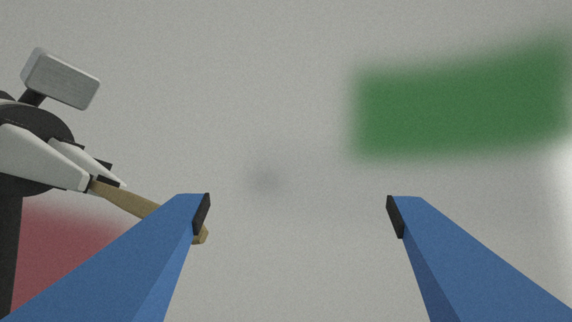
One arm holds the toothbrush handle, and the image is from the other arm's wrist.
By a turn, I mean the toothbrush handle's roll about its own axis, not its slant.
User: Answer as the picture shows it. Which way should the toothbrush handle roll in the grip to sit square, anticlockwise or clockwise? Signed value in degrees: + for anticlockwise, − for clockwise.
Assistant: 7
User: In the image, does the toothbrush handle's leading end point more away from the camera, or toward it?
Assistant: Toward
